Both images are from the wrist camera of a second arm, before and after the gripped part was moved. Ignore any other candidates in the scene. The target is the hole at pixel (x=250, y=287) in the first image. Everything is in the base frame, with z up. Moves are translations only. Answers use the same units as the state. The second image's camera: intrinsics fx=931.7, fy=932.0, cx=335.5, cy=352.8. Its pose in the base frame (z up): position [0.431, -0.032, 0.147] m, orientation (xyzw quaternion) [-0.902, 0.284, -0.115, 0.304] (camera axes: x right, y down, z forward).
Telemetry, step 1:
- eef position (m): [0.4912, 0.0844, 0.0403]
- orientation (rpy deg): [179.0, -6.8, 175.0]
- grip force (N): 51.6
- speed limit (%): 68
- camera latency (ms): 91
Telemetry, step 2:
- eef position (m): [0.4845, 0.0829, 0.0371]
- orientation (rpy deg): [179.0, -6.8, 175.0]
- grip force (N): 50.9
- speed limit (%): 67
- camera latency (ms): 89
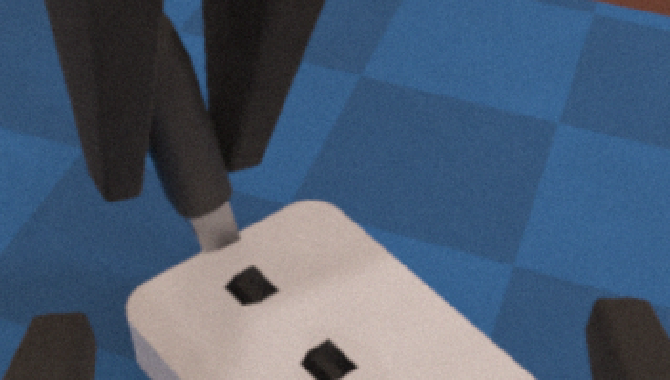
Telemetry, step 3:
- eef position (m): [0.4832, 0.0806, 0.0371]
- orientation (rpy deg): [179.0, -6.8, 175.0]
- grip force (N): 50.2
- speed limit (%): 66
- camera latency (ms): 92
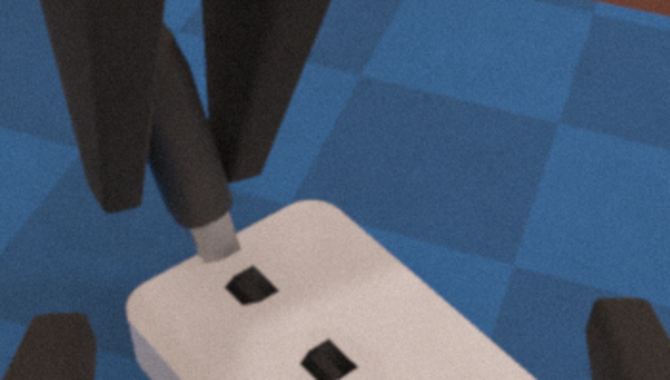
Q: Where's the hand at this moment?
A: [0.4832, 0.0806, 0.0371]
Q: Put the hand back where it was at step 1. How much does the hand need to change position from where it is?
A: [0.0080, 0.0038, 0.0032]
